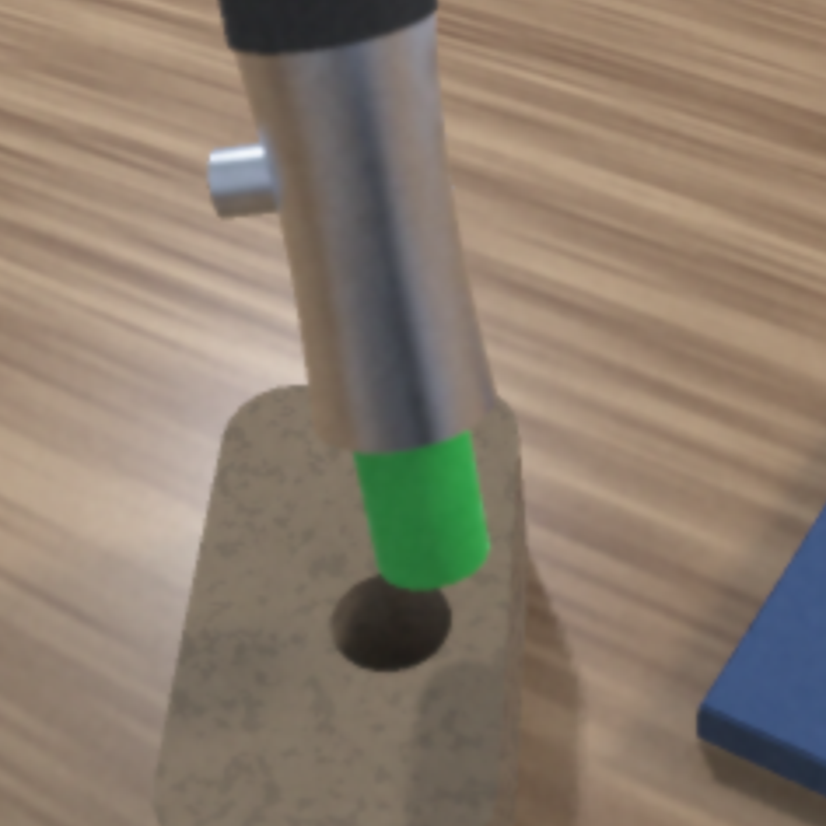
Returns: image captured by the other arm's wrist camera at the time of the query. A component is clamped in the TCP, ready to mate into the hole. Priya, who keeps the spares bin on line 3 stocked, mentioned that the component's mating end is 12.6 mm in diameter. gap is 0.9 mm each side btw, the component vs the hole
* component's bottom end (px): [433, 558]
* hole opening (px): [390, 621]
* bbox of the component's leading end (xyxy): [380, 529, 487, 589]
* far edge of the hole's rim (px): [383, 573]
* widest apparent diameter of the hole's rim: 122 px
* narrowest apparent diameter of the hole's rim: 98 px
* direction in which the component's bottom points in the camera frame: [0.14, 0.85, 0.52]
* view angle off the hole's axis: 36.4°
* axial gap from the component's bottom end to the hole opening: 13 mm
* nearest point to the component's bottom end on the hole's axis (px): [377, 551]
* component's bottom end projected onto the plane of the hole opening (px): [444, 628]

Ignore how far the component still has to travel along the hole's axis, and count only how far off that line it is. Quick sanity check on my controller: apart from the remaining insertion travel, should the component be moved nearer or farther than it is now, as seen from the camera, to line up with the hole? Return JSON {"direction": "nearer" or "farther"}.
{"direction": "farther"}

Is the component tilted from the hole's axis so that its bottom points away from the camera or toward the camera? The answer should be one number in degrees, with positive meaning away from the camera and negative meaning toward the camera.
-19.7

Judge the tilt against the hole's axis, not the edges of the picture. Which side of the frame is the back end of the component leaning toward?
Left

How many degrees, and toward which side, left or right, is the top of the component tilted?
1.5 degrees, left

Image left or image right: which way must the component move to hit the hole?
Image left

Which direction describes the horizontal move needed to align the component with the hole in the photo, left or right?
Left
